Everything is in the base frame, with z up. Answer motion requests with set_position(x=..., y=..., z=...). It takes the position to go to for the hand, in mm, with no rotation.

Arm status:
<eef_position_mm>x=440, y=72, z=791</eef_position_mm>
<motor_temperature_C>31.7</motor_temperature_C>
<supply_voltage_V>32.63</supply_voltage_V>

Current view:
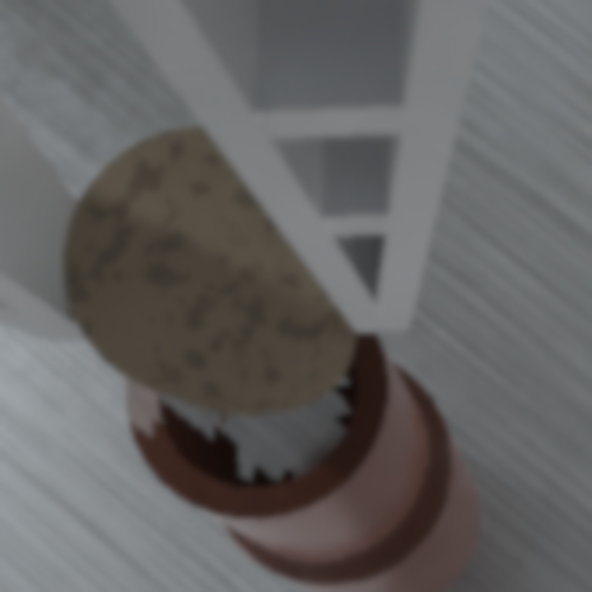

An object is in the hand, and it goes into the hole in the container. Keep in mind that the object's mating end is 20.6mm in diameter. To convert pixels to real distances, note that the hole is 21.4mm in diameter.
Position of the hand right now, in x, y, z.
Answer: x=440, y=72, z=791
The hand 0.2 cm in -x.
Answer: set_position(x=438, y=72, z=791)
